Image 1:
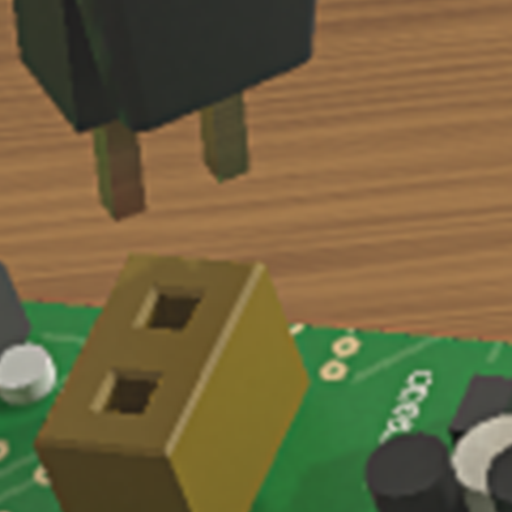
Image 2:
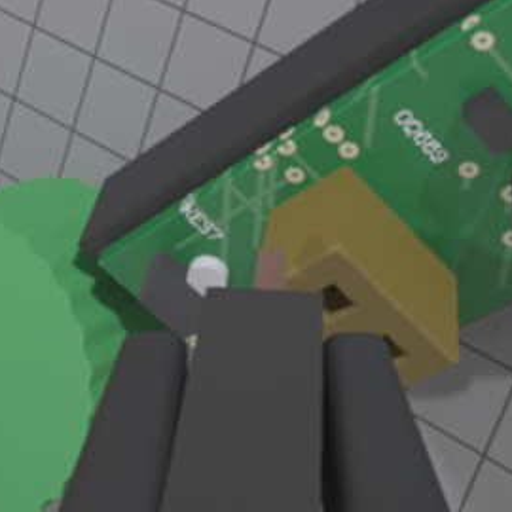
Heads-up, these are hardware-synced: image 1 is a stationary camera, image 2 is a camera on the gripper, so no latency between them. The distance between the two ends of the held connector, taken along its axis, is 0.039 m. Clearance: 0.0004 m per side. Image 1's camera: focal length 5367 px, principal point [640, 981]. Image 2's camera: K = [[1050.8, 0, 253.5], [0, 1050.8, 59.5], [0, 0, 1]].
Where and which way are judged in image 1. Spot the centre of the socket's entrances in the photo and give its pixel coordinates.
[148, 349]

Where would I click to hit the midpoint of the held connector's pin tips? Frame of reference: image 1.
[175, 187]

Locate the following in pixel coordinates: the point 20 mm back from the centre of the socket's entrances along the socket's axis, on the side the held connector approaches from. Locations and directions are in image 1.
[61, 136]

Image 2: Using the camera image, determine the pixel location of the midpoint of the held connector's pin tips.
[271, 299]

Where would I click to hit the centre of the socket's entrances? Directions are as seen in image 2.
[357, 329]

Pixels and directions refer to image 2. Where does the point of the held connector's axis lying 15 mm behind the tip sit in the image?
[260, 409]

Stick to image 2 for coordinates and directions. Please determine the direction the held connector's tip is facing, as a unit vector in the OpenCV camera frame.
[0.07, -0.35, 0.93]

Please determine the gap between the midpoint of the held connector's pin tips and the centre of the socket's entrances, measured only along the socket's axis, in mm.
4.8

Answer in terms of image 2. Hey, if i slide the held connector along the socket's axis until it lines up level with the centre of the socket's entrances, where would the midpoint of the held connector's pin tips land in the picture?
[277, 262]

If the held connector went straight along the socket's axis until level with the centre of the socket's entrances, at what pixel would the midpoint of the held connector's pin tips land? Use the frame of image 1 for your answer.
[194, 236]

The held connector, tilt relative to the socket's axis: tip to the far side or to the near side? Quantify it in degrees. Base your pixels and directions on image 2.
12 degrees to the far side

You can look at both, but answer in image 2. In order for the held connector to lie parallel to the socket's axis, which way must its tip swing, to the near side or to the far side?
near side

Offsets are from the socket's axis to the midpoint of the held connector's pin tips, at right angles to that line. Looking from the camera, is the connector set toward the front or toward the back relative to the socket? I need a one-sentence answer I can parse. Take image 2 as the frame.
It is set toward the front.

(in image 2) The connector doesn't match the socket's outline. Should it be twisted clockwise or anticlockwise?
anticlockwise

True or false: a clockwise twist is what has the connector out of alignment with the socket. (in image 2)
True

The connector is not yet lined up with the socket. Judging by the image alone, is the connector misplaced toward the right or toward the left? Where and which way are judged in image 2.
Toward the left

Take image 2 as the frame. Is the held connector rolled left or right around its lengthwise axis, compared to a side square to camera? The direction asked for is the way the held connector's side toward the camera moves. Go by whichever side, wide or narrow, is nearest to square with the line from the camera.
left
